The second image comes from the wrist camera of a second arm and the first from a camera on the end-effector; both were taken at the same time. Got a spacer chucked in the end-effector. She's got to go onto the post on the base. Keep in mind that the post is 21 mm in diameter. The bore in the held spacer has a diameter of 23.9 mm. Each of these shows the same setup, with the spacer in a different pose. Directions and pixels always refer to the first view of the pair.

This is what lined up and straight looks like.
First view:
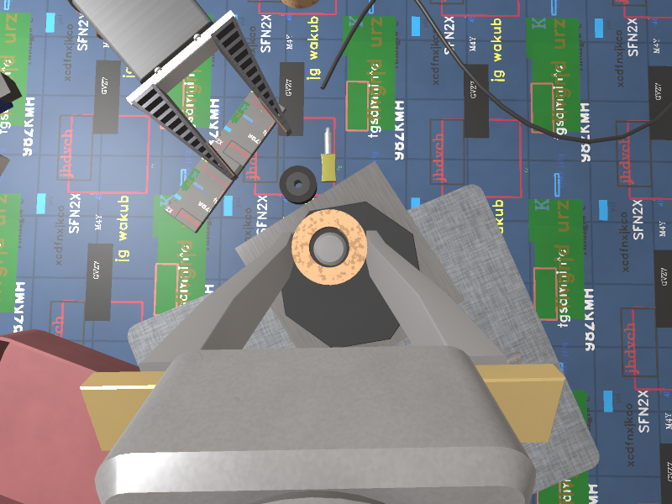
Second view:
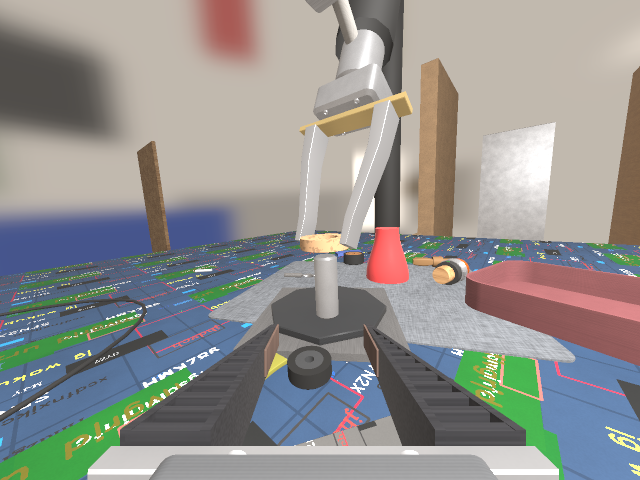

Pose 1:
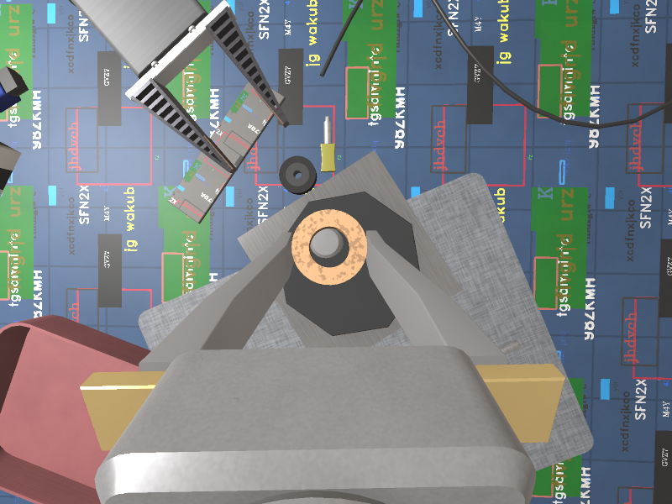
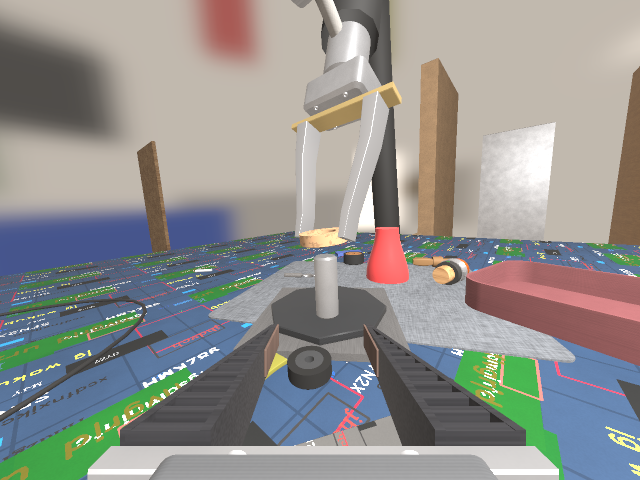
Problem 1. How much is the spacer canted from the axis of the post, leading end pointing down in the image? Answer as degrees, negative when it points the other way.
3.6
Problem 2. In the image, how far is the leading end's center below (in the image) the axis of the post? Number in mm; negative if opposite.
3.8

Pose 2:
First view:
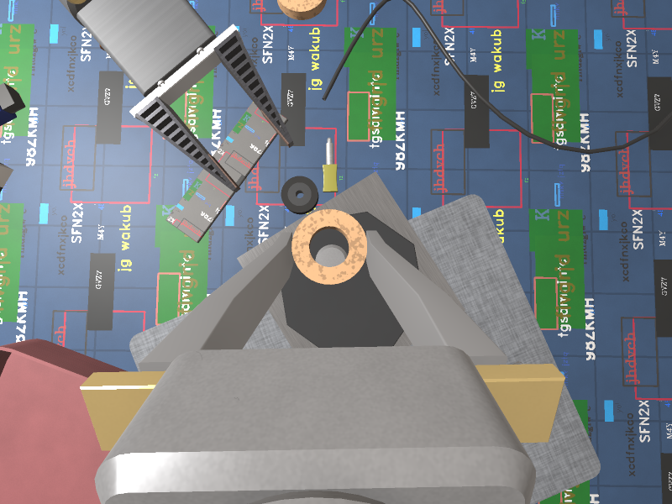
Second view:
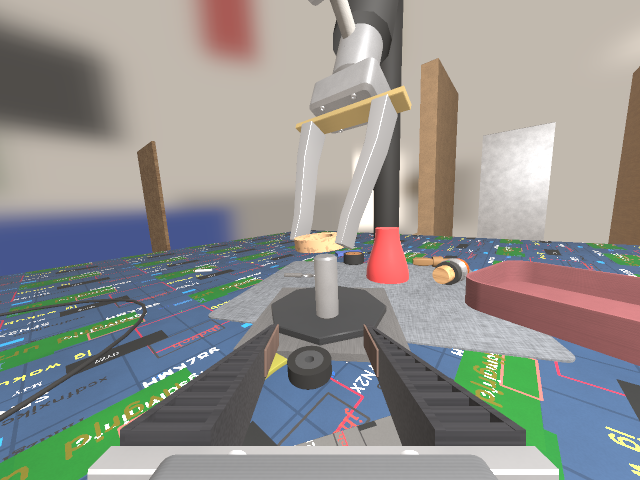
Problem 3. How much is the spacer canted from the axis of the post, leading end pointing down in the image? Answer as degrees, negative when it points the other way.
2.1
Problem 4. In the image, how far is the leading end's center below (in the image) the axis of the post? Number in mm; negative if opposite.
-7.5

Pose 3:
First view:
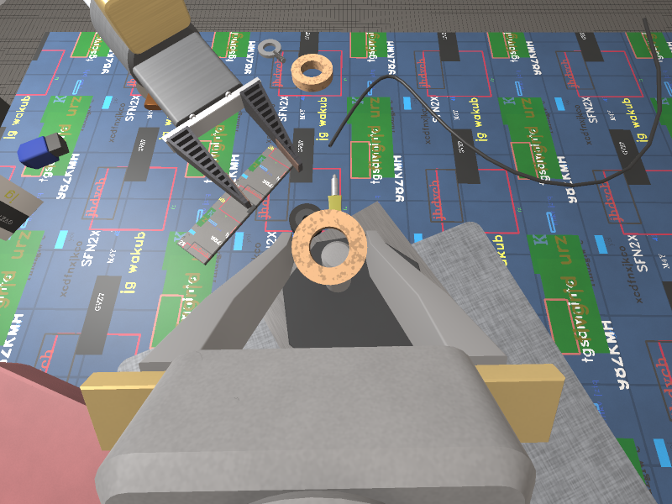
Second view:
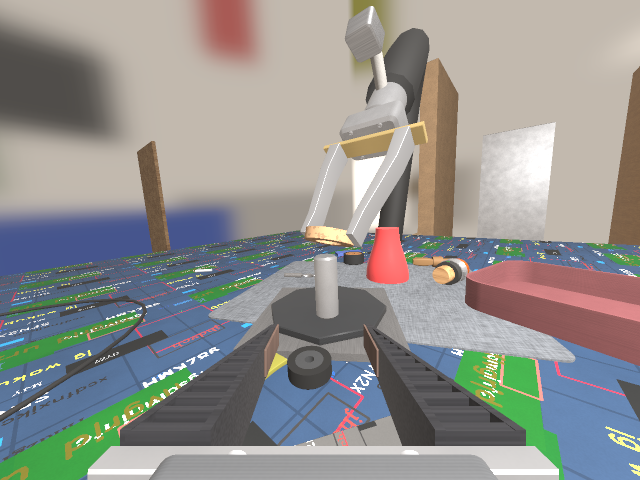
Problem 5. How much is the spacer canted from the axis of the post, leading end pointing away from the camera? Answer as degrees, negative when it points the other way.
18.8
